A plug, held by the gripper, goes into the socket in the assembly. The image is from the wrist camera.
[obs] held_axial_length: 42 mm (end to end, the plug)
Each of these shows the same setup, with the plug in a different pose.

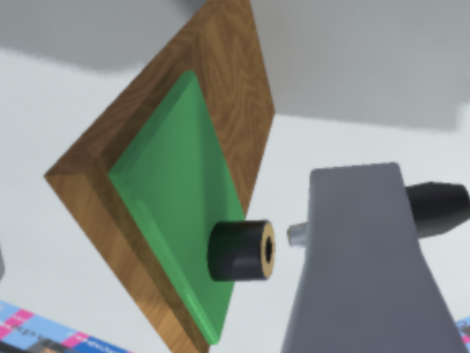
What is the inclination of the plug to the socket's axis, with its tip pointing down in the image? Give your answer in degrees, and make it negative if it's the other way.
10

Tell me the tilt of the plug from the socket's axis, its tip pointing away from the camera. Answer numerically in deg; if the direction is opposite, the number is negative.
-2
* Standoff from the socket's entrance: 0.5 cm

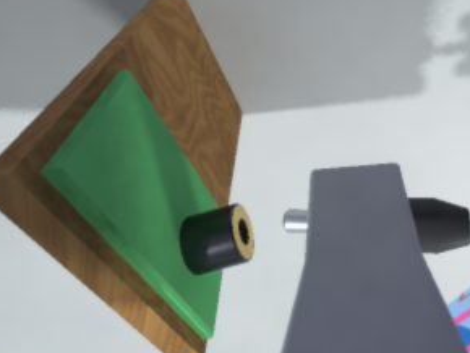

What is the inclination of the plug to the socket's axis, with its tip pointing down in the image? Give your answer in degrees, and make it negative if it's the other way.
-16

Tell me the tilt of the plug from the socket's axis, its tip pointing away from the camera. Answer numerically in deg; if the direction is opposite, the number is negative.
3
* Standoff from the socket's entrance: 0.9 cm

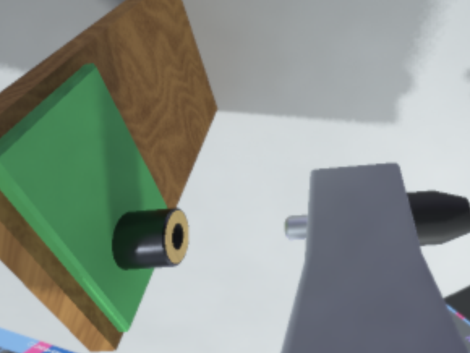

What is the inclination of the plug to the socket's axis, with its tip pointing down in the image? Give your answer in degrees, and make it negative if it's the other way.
0

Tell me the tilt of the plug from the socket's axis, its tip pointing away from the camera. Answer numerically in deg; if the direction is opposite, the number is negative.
0
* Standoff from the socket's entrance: 2.6 cm

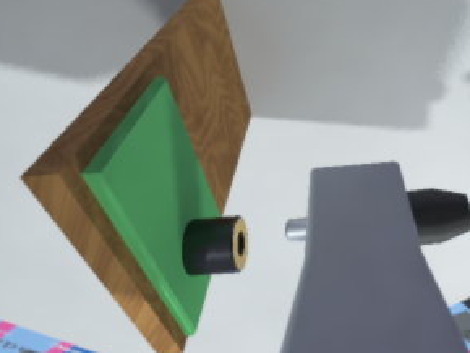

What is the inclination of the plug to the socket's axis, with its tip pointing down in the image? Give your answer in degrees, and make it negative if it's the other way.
2

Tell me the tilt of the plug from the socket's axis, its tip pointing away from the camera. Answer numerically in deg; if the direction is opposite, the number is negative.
6
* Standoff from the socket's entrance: 1.2 cm

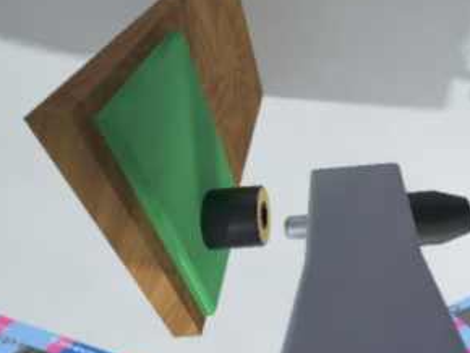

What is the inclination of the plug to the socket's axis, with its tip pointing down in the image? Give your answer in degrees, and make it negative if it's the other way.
0

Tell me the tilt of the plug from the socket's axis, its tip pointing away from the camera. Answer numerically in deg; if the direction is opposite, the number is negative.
0
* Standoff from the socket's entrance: 0.4 cm
